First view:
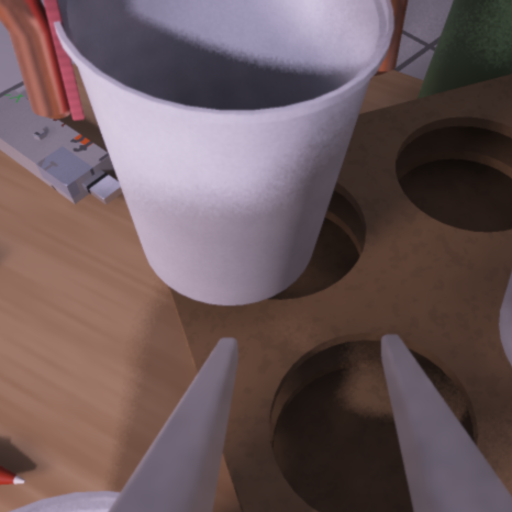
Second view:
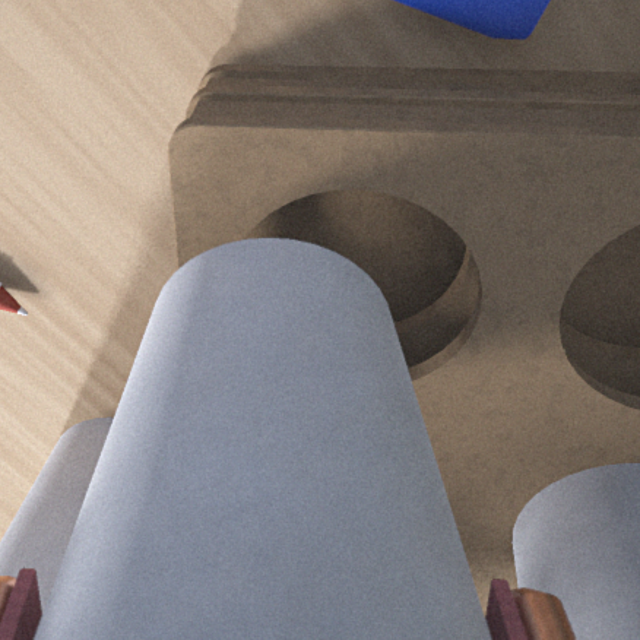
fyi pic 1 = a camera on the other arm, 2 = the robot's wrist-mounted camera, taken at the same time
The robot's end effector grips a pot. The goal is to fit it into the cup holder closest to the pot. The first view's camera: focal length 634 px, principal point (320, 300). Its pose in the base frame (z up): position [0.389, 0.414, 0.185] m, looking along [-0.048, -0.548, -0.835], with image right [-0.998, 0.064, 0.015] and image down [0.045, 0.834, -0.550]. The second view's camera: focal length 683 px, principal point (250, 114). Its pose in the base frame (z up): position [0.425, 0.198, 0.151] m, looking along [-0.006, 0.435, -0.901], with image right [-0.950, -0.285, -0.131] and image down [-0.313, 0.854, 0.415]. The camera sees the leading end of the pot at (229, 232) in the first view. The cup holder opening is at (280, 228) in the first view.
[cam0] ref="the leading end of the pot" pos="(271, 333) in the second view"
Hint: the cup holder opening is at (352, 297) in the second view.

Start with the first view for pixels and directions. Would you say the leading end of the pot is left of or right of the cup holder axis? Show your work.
Leading end at (229, 232), cup holder at (280, 228)
Gap along the axis ≈ 8.9 mm
Pushed straight in, it lands at (233, 251)
Its miss has a component of 50.1 px left
Scale that way ≈ 3.3 px/mm
Offset = 50.1 / 3.3 = 15.2 mm
Final answer: Left
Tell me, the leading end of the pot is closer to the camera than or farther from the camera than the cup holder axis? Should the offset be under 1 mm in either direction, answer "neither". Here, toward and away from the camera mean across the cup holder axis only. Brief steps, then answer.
The first view: leading end at (229, 232), cup holder at (280, 228)
The second view: leading end at (271, 333), cup holder at (352, 297)
Let g be the gap along the axis, d the offset away from the first view's camera, and s the offset to the right in the first view
s ≈ -15.2 mm
In the first view it looks -0.5 mm out along the axis: 0.64 g + 0.77 d + 0.05 s = -0.5
In the second view it looks 7.7 mm out along the axis: 0.63 g - 0.74 d + 0.22 s = 7.7
Solving: g = 9.1 mm, d = -7.2 mm
Final answer: Closer
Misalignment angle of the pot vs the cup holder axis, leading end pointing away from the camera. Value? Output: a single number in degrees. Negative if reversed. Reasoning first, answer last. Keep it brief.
If it were straight, the pot would be seen about 40° from end-on
It's seen about 38° from end-on
Its rear end leans 40 - 38 = 2° closer to the camera, so its leading end points farther from the camera
Final answer: +2
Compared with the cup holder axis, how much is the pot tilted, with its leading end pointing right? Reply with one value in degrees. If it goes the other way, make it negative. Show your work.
Leading end at (229, 232)
50 mm back along its center line: (228, 94)
If it were straight, that would be at (206, 88)
The difference has a component of 21.9 px right
At about 4.54 px/mm, that's 21.9 / 4.54 = 4.8 mm
Its rear end leans asin(4.8 / 50) = 6° that way, so its leading end points left
Final answer: -6
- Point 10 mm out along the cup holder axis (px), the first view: (279, 206)
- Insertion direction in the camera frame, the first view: [-0.02, 0.55, 0.83]
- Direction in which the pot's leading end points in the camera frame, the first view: [-0.12, 0.52, 0.84]
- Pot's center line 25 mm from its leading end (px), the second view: (268, 441)
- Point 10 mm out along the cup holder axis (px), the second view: (353, 329)
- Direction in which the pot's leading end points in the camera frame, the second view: [0.05, -0.47, 0.88]
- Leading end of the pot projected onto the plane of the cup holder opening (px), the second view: (275, 304)
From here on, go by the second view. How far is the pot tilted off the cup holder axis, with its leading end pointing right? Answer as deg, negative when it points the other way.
-5
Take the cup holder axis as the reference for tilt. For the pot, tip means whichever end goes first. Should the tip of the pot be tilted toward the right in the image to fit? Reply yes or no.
yes
